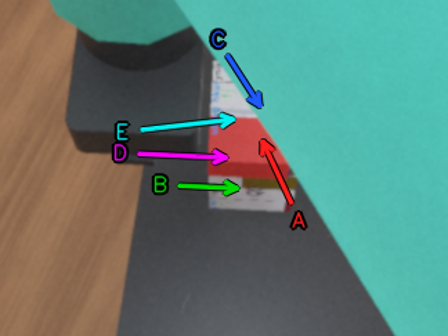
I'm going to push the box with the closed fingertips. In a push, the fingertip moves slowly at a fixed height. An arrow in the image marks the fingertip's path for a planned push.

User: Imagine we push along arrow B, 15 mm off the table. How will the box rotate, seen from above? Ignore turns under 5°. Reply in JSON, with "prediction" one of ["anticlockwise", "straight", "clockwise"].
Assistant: {"prediction": "anticlockwise"}
